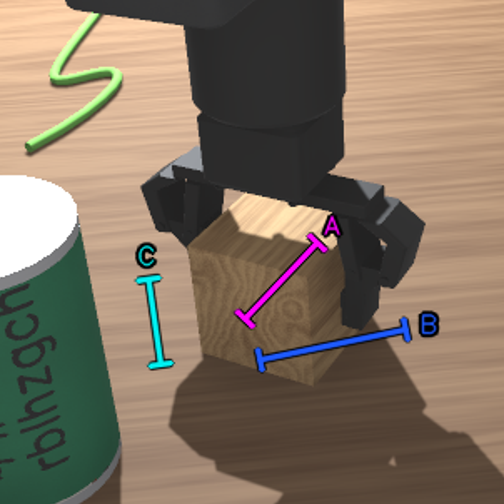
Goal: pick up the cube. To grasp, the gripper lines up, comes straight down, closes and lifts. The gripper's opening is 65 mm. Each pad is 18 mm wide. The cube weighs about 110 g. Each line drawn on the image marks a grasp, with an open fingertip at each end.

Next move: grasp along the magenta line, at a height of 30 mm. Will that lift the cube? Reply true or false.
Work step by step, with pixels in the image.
Open fingertips: (245, 318) and (317, 242)
Way in: clear.
The fingers overlap it by 27 mm from their tips.
Width at the pads: 57 mm
Once gripped, the pads press on it head-on.
Weight: about 110 g
Center of mass: (284, 281), 0 mm horizontally from the middle of where it's gripped
The pads can hold that.
Answer: true
